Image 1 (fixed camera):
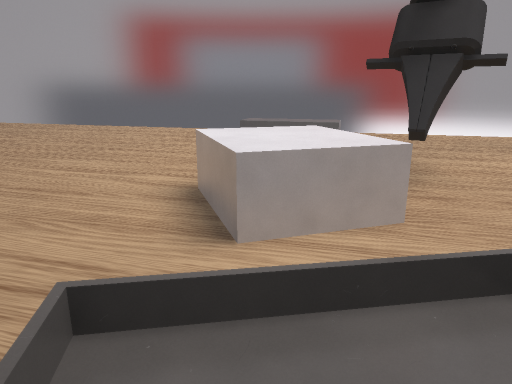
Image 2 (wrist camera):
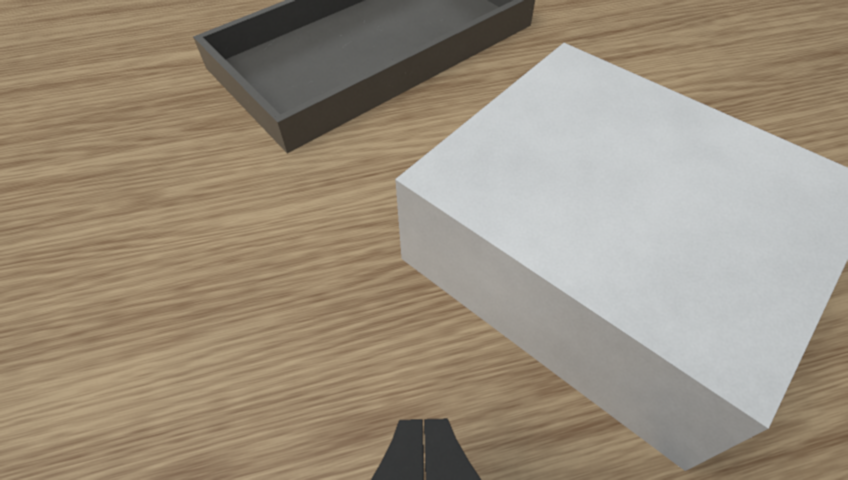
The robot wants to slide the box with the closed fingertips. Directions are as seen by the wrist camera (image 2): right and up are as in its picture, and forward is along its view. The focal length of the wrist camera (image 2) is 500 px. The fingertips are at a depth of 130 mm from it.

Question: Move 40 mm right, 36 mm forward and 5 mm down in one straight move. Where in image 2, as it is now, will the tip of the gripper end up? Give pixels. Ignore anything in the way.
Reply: (545, 416)

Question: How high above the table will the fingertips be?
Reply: 13 mm

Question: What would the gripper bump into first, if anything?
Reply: Nothing
